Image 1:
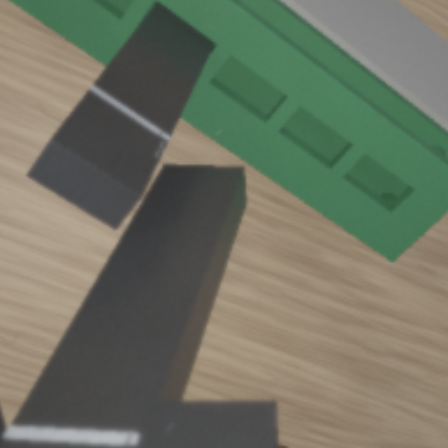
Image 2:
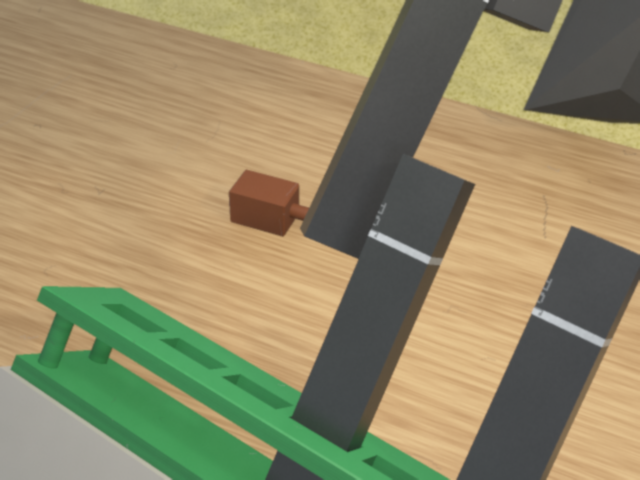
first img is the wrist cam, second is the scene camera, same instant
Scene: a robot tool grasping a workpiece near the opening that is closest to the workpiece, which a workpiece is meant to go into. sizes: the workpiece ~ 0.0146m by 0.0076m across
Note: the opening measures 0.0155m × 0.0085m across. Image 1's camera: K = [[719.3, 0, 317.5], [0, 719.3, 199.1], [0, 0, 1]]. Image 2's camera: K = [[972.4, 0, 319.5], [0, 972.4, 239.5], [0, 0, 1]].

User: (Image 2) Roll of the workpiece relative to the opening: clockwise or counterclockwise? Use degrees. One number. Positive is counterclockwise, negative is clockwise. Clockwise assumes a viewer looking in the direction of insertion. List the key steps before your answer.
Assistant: Across its tip, its midline runs from (301, 232) to (360, 257)
Matched to the opening, that would run from (305, 230) to (357, 259)
So it's rolled about 39° counterclockwise
So: 39
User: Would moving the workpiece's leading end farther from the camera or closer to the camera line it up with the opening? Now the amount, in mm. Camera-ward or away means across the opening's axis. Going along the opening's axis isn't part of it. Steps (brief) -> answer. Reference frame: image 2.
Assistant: Image 2: tip at (331, 244), opening at (257, 391)
Image 1: tip at (205, 183), opening at (248, 89)
Let g be the gap along the axis, d the offset away from image 2's camera, and s the offset to the right in image 2
s ≈ 2.6 mm
In image 2 it looks 35.9 mm out along the axis: 0.96 g + 0.29 d = 35.9
In image 1 it looks 18.4 mm out along the axis: 0.42 g + 0.9 d + 0.09 s = 18.4
Solving: g = 36.4 mm, d = 3.2 mm
So: 3.2 mm closer
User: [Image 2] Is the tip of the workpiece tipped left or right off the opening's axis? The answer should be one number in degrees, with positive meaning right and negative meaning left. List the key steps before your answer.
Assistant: Tip at (331, 244)
50 mm back along its center line: (429, 36)
If it were straight, that would be at (419, 33)
The difference has a component of 9.9 px right
At about 4.65 px/mm, that's 9.9 / 4.65 = 2.1 mm
Its rear end leans asin(2.1 / 50) = 2° that way, so its tip points left
So: -2
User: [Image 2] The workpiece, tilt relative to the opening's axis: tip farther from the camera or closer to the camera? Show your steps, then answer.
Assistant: Tip at (331, 244)
50 mm back along its center line: (429, 36)
If it were straight, that would be at (419, 33)
The difference has a component of 0.9 px closer to the camera
At about 0.48 px/mm, that's 0.9 / 0.48 = 1.9 mm
Its rear end leans asin(1.9 / 50) = 2° that way, so its tip points farther from the camera
So: farther
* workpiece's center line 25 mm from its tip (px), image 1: (170, 262)
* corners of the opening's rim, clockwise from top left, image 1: (230, 54), (288, 96), (265, 123), (208, 82)
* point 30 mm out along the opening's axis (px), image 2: (308, 269)
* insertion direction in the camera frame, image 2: [-0.38, 0.91, 0.13]
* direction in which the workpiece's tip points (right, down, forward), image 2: [-0.42, 0.89, 0.17]
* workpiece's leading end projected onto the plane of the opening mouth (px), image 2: (269, 391)
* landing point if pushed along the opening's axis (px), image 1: (234, 99)
